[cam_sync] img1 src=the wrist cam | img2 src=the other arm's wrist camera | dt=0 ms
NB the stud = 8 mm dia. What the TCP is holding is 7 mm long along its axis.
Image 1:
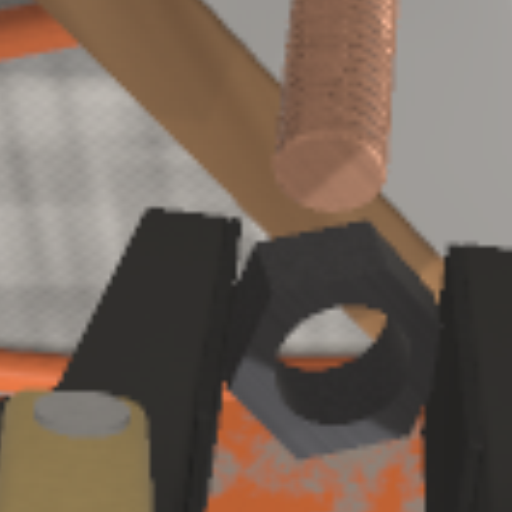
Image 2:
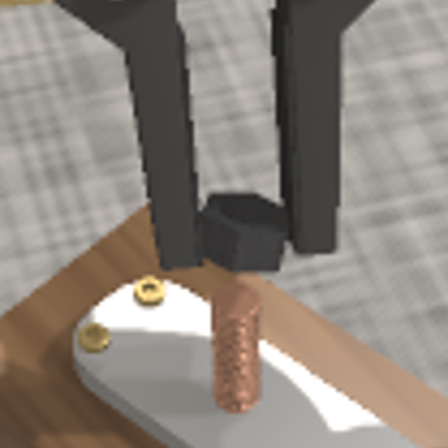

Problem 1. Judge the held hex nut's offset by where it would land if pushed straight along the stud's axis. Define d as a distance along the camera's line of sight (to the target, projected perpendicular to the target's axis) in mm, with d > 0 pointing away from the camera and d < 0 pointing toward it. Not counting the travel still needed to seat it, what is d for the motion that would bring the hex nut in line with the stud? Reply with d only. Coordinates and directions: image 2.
1.2

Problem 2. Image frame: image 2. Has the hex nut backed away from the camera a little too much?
No

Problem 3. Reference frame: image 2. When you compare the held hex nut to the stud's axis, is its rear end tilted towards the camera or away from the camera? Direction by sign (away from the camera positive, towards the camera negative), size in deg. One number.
20

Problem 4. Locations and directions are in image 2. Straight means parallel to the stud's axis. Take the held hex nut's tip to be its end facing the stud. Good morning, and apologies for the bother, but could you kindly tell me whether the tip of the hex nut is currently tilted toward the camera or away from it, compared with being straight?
Toward
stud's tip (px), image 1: x=329, y=174
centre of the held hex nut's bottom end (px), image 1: x=322, y=312
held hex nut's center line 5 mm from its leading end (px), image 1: x=337, y=351
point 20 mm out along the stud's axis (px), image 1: x=309, y=398
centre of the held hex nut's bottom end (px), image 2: x=239, y=253
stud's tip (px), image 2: x=236, y=299
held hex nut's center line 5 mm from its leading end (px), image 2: x=245, y=223
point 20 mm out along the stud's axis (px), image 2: x=235, y=206
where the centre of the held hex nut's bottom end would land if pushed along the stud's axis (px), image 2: x=239, y=304
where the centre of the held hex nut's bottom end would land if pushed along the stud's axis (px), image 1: x=333, y=187

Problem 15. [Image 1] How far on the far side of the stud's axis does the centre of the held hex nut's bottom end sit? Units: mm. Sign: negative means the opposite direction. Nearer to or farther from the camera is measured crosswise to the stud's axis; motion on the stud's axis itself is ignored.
1.2

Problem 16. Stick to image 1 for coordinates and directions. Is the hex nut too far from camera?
Yes
